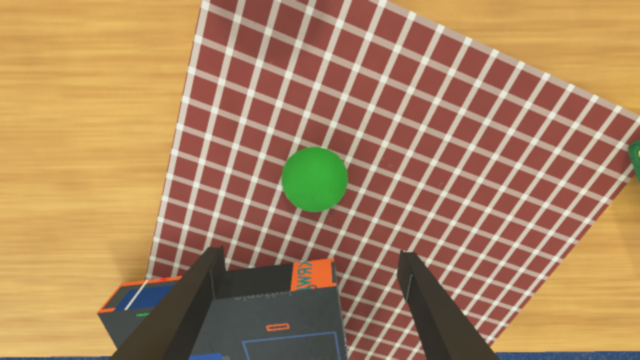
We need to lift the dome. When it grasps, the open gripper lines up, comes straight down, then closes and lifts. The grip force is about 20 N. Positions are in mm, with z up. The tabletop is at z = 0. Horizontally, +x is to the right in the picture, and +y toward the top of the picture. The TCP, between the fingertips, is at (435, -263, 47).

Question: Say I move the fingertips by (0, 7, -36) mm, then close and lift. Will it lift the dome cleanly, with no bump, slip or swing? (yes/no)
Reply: no
